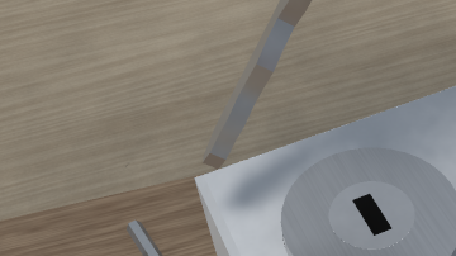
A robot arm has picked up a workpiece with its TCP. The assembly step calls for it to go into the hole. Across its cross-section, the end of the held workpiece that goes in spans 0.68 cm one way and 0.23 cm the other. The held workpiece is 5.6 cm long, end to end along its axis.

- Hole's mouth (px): (371, 214)
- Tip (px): (211, 161)
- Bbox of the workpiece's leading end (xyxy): [202, 154, 219, 169]
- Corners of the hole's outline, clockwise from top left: (352, 200), (369, 193), (392, 228), (373, 236)
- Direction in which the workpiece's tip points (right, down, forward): [-0.50, 0.71, 0.50]
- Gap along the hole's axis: 0.012 m
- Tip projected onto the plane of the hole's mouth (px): (224, 214)
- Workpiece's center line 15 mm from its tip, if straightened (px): (189, 78)

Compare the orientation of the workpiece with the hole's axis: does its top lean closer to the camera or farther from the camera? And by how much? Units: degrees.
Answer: 12° farther

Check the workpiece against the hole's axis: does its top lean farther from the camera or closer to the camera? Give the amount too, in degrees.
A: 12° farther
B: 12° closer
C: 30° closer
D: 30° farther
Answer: A

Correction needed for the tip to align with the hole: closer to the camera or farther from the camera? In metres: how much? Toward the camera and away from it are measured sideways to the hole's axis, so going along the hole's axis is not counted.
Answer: 0.004 m closer

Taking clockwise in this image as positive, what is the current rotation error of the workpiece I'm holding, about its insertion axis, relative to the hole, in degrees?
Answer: +26°
